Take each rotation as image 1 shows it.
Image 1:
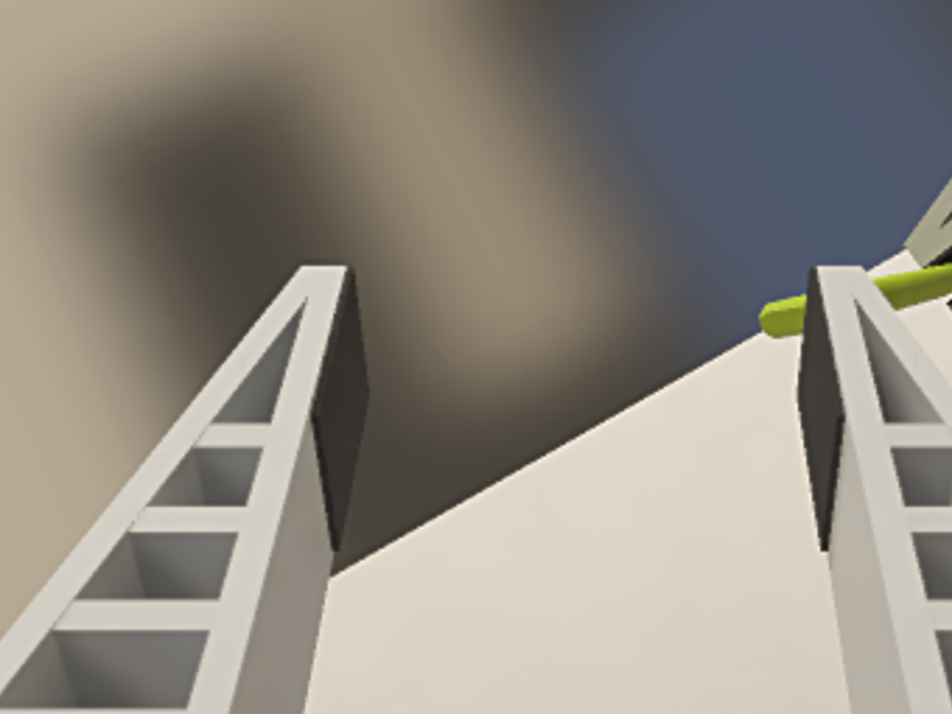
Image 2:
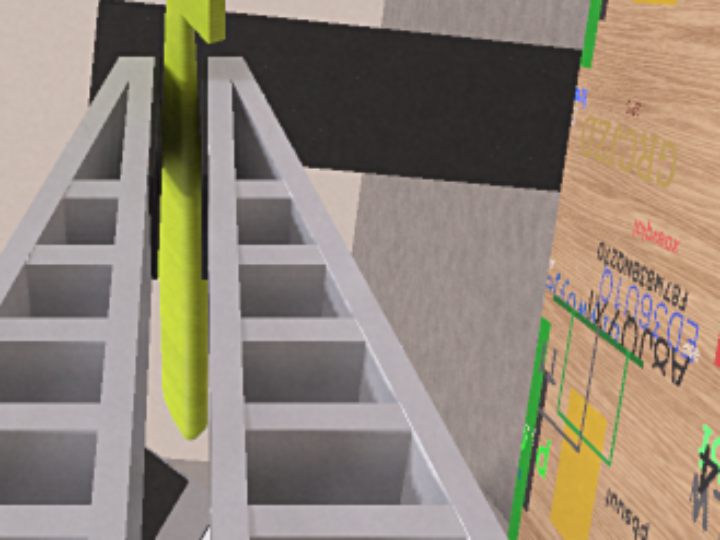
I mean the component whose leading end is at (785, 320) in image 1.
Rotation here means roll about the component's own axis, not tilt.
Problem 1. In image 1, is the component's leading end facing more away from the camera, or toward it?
toward
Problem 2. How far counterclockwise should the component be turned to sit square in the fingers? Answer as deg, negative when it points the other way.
+27
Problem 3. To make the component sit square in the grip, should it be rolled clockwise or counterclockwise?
counterclockwise
